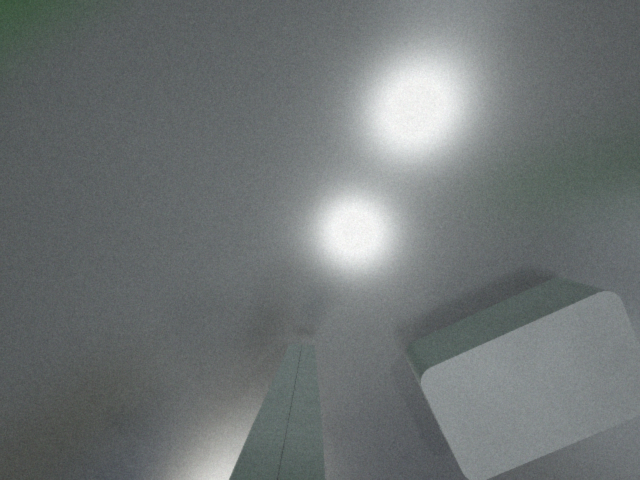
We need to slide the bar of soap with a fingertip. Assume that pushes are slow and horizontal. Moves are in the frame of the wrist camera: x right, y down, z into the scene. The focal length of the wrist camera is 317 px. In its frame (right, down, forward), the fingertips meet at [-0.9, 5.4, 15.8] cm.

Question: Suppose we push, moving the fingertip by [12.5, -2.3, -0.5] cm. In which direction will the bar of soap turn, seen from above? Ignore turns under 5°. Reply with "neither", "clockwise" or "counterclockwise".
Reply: clockwise
